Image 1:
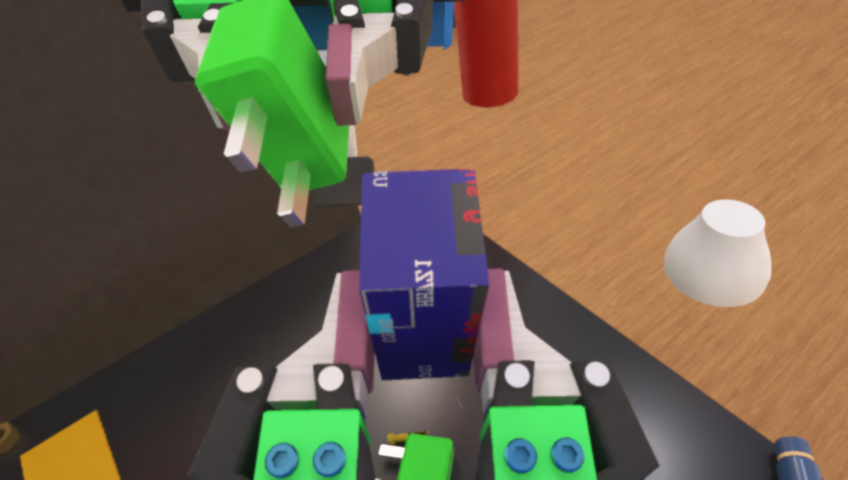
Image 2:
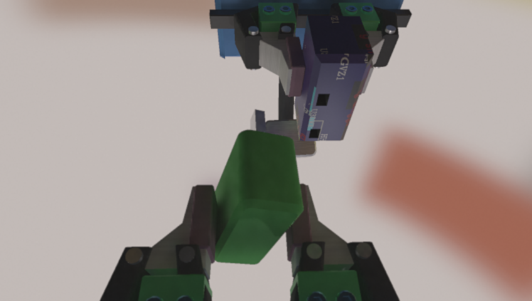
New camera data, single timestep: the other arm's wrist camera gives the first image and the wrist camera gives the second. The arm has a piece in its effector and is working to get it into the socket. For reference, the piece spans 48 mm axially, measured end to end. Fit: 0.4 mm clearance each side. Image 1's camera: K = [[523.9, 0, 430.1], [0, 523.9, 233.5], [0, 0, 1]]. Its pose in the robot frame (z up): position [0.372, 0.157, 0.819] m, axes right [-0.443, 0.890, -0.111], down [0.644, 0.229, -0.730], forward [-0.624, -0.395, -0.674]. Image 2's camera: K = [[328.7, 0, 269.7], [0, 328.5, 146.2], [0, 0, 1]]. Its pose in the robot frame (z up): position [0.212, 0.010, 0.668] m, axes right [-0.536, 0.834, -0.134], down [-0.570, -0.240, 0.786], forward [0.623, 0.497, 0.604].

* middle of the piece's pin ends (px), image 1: [267, 193]
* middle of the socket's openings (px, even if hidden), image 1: [398, 217]
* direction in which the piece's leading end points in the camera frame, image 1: [0.04, 0.81, -0.58]
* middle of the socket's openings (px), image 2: [318, 117]
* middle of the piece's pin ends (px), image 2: [249, 132]
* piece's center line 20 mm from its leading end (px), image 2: [250, 171]
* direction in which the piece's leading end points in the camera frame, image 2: [-0.06, -0.77, 0.64]
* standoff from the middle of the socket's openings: 8 mm
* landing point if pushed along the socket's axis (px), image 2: [249, 118]
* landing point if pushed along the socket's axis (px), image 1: [263, 222]
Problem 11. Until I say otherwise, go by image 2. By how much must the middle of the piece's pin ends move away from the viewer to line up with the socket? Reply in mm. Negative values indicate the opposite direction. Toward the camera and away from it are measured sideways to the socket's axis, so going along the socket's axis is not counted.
4
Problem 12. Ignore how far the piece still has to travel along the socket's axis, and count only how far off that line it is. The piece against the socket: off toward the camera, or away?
toward the camera
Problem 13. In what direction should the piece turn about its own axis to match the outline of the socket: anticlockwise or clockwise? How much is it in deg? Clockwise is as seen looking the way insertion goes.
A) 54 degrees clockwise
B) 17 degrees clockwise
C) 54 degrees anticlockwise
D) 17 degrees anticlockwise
D
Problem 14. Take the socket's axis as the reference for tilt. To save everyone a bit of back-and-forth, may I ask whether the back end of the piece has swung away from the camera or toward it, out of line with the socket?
Toward
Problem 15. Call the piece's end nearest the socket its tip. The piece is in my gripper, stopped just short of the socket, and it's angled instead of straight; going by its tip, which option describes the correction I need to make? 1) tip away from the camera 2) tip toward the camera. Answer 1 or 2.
2
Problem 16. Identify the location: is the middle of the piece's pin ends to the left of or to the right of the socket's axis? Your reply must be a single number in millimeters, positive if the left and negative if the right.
30
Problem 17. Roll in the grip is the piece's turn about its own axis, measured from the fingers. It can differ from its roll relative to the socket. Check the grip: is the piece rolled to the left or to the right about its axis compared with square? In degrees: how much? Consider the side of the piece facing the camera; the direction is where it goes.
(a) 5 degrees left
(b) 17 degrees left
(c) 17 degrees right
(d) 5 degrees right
c
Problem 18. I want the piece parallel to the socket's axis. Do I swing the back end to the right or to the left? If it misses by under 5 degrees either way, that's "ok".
ok
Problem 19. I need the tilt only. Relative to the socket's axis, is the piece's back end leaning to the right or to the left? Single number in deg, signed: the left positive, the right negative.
-1
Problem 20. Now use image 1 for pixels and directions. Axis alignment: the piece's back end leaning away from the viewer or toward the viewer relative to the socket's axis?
away
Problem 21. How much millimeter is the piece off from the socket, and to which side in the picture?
30 mm to the left
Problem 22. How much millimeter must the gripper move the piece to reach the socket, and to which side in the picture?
30 mm to the right
